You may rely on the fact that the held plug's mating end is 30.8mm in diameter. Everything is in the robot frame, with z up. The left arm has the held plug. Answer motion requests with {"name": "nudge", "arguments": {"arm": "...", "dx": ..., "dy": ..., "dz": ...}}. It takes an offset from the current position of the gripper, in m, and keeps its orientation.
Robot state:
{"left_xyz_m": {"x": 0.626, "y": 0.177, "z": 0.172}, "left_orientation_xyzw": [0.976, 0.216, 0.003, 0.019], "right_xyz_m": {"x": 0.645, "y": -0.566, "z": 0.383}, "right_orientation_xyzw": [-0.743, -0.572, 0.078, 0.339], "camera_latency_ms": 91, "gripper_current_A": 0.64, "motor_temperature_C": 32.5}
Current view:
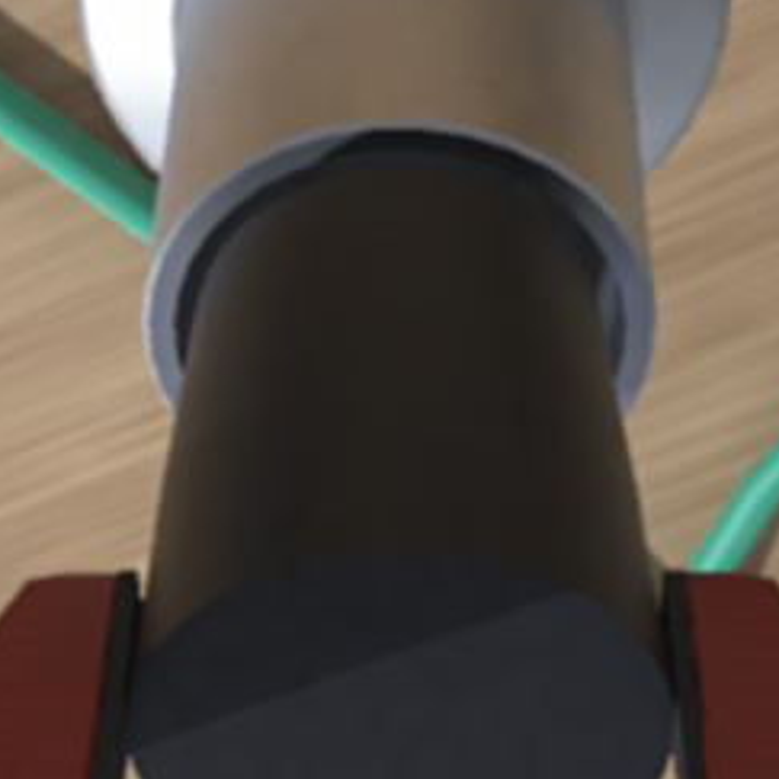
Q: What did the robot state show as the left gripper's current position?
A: {"x": 0.626, "y": 0.177, "z": 0.172}
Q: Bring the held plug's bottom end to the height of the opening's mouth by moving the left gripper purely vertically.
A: {"name": "nudge", "arguments": {"arm": "left", "dx": 0.000, "dy": 0.000, "dz": -0.002}}
